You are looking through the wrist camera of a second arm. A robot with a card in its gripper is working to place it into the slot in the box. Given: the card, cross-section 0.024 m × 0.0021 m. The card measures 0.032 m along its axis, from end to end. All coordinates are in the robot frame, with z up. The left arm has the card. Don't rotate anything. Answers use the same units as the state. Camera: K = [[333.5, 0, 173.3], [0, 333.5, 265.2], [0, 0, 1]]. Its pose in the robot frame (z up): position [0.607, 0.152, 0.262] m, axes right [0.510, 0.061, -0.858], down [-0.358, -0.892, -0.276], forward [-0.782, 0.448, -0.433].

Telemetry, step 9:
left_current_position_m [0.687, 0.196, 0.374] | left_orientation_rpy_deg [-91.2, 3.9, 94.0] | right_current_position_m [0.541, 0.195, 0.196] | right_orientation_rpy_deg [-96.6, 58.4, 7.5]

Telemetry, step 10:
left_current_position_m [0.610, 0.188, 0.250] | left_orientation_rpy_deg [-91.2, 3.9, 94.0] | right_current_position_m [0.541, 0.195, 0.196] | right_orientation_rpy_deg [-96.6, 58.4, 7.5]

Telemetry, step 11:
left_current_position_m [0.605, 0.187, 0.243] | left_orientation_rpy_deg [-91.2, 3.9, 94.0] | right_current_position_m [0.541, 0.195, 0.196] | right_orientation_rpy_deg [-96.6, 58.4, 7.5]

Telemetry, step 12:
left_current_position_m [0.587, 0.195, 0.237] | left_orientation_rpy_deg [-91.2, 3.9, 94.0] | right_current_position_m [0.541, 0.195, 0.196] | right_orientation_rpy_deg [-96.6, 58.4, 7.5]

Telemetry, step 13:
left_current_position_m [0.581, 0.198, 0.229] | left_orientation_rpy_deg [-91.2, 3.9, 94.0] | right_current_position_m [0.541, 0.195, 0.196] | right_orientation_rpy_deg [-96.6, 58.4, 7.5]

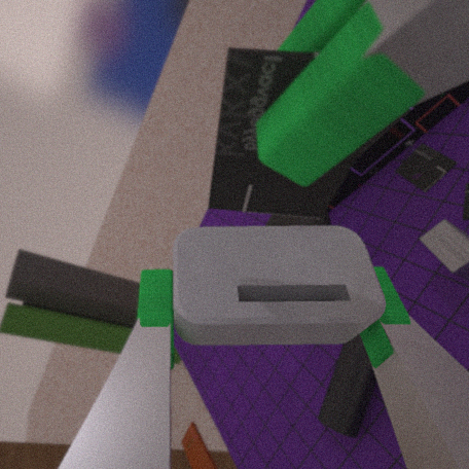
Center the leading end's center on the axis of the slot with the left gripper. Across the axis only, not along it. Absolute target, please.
[0.587, 0.187, 0.221]
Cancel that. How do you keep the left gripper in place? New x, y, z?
[0.581, 0.198, 0.229]
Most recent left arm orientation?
[-91.2, 3.9, 94.0]
